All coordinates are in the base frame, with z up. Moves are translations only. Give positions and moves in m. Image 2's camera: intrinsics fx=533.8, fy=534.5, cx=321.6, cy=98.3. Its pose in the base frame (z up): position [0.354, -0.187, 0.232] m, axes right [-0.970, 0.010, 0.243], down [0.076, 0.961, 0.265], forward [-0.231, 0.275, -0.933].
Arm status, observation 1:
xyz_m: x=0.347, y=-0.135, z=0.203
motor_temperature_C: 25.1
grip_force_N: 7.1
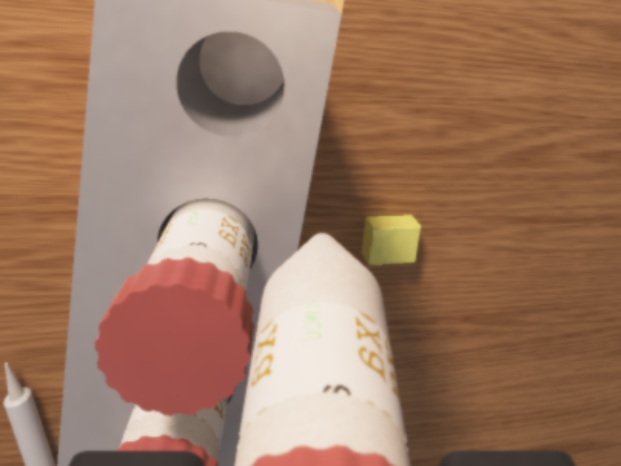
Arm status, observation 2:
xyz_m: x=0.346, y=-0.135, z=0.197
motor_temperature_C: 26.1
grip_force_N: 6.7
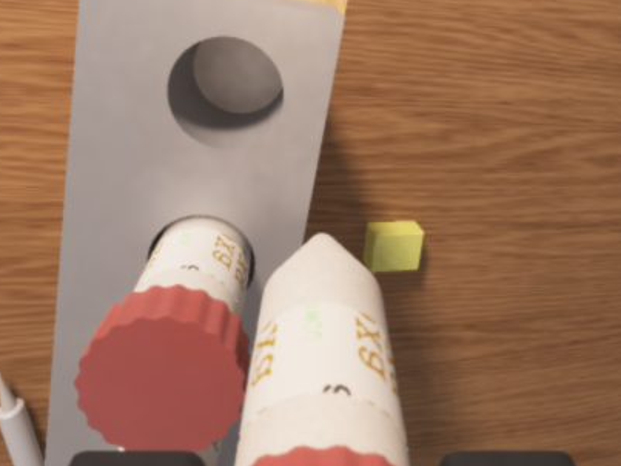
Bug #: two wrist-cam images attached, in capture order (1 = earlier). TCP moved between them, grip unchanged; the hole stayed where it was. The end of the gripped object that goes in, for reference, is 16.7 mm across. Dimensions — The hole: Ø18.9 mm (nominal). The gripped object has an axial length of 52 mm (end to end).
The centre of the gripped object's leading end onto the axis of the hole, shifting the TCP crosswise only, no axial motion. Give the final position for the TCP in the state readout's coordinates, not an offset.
x=0.361, y=-0.160, z=0.193

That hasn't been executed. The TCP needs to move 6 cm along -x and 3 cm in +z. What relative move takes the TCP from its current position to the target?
x=-0.060, y=0.000, z=0.030
